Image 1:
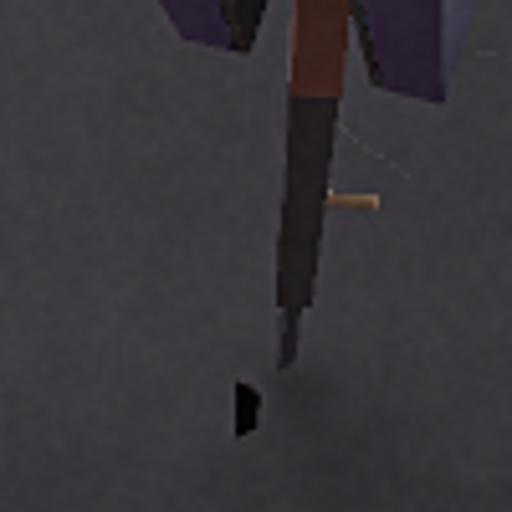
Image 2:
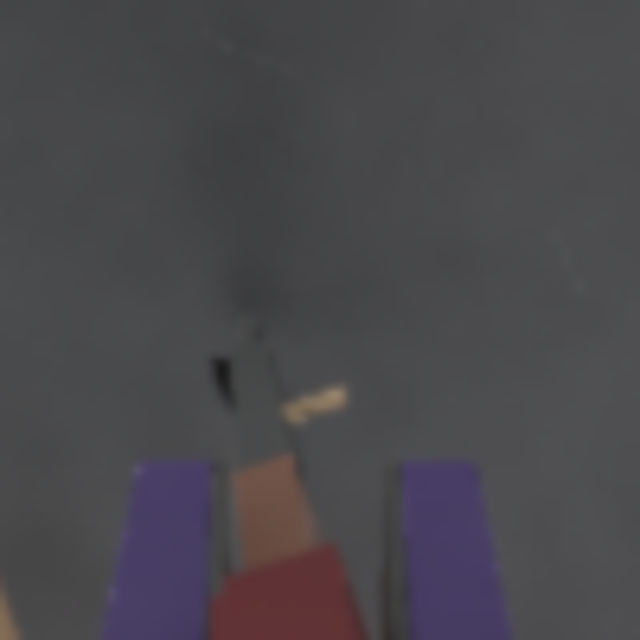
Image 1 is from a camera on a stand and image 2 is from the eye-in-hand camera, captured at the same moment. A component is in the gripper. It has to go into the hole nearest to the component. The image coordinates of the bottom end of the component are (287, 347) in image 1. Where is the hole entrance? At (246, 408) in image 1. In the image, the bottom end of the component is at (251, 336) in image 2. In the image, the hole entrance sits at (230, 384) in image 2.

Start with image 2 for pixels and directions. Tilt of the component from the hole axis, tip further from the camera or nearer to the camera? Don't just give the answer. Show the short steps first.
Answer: If it were straight, the component would be seen about 21° from end-on
It's seen about 18° from end-on
Its back end leans 21 - 18 = 3° nearer to the camera, so its tip points further from the camera
Answer: further

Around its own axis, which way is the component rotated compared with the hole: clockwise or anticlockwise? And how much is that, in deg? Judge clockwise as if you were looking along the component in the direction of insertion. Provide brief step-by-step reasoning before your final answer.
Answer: Across its tip, its midline runs from (243, 339) to (260, 333)
Matched to the hole, that would run from (243, 339) to (260, 334)
So it's rolled about 2° anticlockwise
Answer: anticlockwise, 2°

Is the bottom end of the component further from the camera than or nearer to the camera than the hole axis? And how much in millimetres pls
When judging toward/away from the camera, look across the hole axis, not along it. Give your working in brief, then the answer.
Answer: Image 2: tip at (251, 336), hole at (230, 384)
Image 1: tip at (287, 347), hole at (246, 408)
Let g be the gap along the axis, d the offset away from image 2's camera, and s the offset to the right in image 2
s ≈ 1.7 mm
In image 2 it looks -4.3 mm out along the axis: 0.38 g + 0.92 d - 0.01 s = -4.3
In image 1 it looks 5.2 mm out along the axis: 0.53 g - 0.76 d - 0.37 s = 5.2
Solving: g = 2.7 mm, d = -5.8 mm
Answer: nearer, 5.8 mm

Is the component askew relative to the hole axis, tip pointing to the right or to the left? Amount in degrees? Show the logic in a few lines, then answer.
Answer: Tip at (251, 336)
50 mm back along its center line: (287, 558)
If it were straight, that would be at (238, 601)
The difference has a component of 45.9 px to the right
At about 14.58 px/mm, that's 45.9 / 14.58 = 3.1 mm
Its back end leans asin(3.1 / 50) = 4° that way, so its tip points to the left
Answer: left, 4°

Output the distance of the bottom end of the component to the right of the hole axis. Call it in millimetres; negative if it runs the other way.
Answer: 1.7

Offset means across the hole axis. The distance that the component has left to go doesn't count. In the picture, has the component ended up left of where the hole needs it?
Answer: No
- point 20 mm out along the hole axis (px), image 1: (238, 285)
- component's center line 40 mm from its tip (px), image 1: (314, 70)
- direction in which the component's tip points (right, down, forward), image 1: [-0.09, 0.64, 0.76]
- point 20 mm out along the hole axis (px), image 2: (223, 477)
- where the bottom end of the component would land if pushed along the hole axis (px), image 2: (252, 325)
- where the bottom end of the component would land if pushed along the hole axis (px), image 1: (288, 363)
